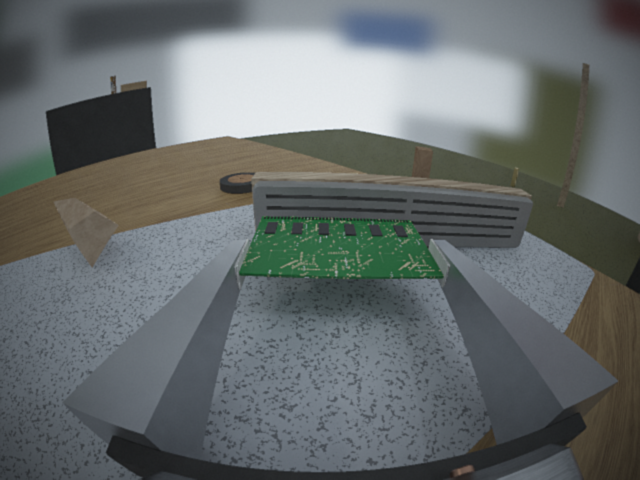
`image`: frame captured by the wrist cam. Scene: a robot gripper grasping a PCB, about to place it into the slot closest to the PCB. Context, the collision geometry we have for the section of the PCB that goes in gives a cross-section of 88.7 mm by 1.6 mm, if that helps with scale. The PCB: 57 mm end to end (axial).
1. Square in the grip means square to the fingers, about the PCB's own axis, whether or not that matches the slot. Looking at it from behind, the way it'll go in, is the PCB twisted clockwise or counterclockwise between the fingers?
clockwise
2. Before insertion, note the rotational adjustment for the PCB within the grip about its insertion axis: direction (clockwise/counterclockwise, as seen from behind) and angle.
Counterclockwise, 1.5°
